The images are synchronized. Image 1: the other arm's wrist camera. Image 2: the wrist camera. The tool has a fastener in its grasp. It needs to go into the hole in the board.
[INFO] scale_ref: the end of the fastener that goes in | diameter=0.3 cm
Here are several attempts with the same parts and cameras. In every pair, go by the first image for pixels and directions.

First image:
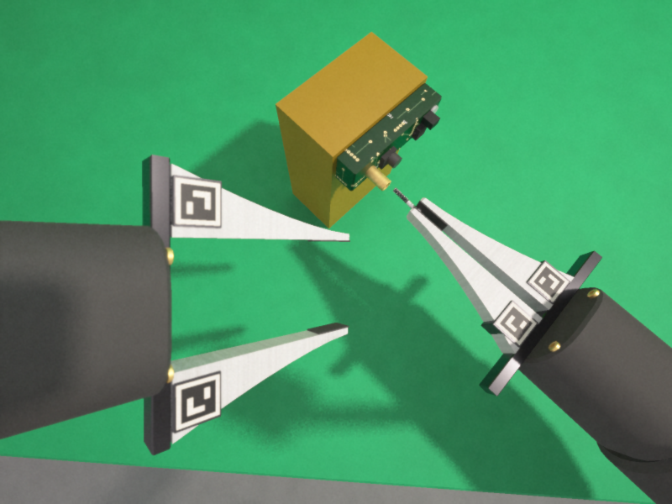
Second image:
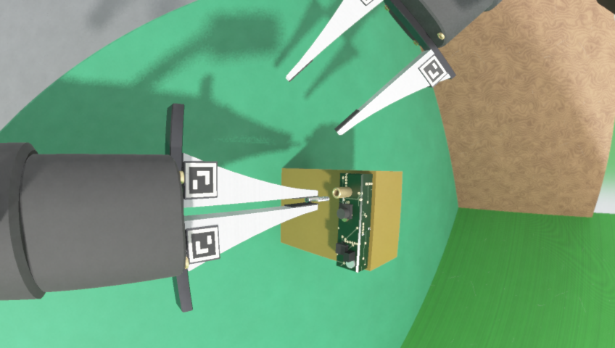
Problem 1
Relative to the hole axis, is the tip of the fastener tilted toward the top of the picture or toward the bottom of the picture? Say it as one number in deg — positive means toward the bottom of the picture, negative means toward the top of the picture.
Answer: -2

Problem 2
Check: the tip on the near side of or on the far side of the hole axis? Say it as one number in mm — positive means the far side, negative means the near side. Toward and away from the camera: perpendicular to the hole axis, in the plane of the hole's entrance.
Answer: 5.7

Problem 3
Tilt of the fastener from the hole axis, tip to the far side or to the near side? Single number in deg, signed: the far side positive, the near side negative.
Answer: 1

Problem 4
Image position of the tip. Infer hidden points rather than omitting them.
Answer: [394, 189]

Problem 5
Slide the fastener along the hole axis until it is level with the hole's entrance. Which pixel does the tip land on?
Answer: [390, 185]

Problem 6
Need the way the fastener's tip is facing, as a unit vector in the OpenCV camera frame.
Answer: [-0.68, -0.71, 0.18]

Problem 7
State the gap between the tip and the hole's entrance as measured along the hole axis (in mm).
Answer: 3.5 mm

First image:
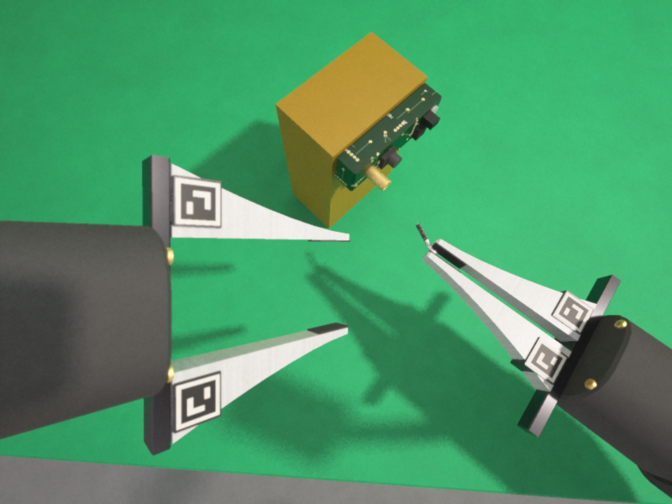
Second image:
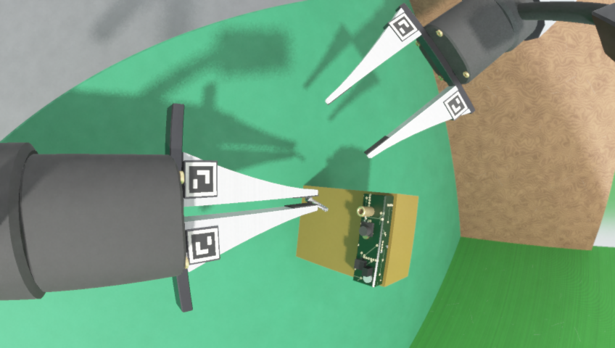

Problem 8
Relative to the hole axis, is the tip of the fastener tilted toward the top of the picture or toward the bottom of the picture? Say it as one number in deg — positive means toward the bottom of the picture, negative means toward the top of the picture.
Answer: -19

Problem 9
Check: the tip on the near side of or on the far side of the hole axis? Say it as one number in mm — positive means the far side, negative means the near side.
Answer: 9.0

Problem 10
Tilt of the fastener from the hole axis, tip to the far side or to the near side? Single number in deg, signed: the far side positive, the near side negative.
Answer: 8

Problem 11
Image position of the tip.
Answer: [417, 224]

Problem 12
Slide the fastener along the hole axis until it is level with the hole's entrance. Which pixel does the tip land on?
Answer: [383, 193]

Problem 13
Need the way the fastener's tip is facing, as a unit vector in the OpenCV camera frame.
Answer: [-0.41, -0.89, 0.21]

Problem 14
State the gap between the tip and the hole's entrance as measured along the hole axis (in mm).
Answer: 27.2 mm

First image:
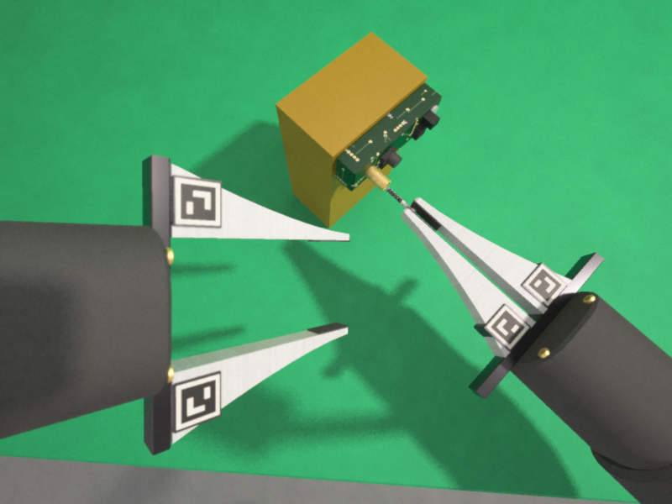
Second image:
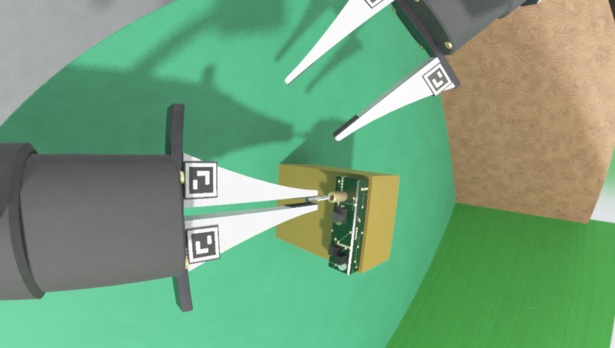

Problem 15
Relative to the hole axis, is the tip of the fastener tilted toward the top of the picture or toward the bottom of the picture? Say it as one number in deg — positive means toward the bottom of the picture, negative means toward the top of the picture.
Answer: 0

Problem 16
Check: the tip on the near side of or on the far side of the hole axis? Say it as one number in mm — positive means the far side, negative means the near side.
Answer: 1.6

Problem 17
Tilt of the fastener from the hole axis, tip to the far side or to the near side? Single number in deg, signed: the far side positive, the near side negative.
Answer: 0

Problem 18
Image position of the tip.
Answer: [387, 189]

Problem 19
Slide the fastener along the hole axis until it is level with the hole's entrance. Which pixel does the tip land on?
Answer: [386, 187]

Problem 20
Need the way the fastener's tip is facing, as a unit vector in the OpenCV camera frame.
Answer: [-0.70, -0.69, 0.17]

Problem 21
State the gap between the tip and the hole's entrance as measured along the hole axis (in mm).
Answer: 1.4 mm

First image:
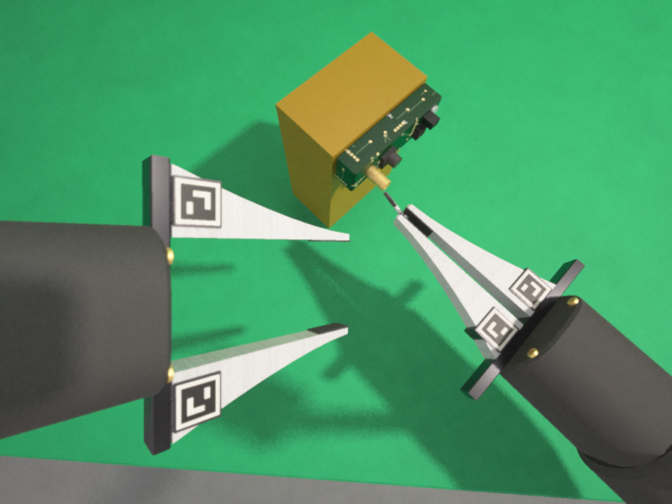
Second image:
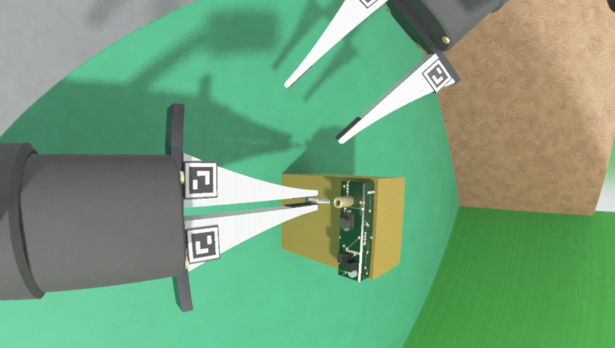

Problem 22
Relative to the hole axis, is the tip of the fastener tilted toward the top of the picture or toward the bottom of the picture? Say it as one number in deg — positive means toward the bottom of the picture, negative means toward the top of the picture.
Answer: -10

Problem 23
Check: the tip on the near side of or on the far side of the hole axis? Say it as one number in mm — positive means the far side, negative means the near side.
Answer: 6.6

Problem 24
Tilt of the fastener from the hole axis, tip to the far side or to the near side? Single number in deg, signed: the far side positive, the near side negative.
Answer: 1

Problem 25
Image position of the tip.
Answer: [384, 192]

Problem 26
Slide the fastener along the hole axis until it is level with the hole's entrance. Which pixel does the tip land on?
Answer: [384, 192]

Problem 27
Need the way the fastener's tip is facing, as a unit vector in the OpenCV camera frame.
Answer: [-0.58, -0.80, 0.14]

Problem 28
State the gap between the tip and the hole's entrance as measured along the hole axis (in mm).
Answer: 0.4 mm

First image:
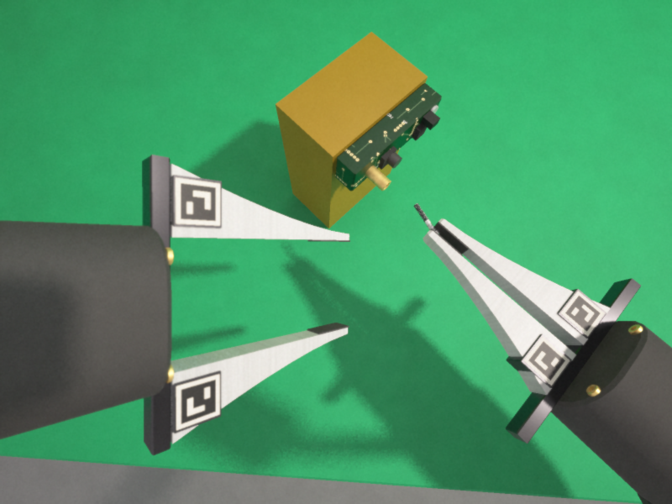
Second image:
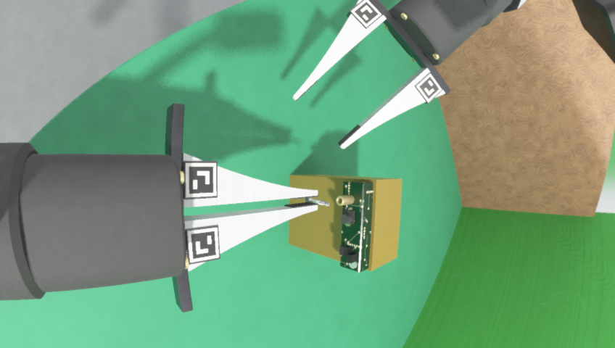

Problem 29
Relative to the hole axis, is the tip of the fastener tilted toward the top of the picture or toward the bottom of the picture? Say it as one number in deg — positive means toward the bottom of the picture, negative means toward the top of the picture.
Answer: -13

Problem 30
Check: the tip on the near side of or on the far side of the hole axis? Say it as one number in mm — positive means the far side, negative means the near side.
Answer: -5.3

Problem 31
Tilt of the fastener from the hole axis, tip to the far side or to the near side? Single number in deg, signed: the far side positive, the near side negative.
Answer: 7

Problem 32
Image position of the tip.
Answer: [415, 204]

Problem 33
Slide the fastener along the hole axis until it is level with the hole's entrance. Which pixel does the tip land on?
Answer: [389, 180]

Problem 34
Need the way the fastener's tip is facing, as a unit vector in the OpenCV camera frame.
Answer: [-0.50, -0.84, 0.21]

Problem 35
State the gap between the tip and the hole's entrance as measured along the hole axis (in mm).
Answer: 19.8 mm

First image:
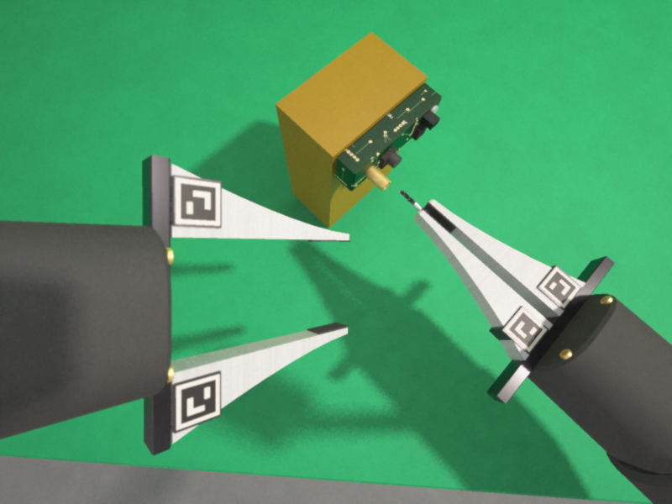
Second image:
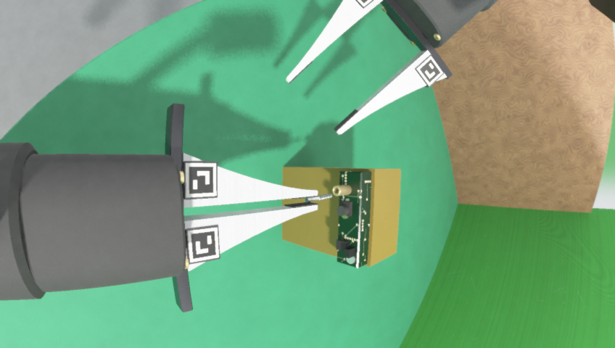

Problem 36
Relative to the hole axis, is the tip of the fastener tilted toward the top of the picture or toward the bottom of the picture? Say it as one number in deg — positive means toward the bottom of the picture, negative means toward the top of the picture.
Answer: -1

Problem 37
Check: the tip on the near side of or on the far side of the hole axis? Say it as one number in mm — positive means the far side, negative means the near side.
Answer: -0.3

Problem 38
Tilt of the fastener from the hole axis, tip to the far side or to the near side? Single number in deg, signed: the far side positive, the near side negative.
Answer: -11

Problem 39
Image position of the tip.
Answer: [400, 190]

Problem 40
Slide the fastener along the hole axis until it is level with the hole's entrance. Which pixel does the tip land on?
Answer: [390, 181]

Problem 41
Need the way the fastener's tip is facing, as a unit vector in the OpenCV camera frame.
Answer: [-0.73, -0.68, -0.01]

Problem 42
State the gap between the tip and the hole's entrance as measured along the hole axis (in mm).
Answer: 7.7 mm
